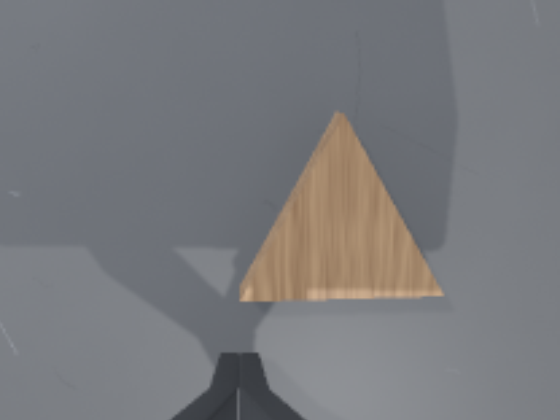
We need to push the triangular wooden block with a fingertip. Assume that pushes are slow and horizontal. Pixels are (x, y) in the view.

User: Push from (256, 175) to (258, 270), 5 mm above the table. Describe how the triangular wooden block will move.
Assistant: It slides, and turns counterclockwise by about 20° (seen from above).

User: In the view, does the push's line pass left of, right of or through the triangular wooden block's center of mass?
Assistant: Left of it

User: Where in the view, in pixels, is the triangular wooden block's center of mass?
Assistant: (338, 234)
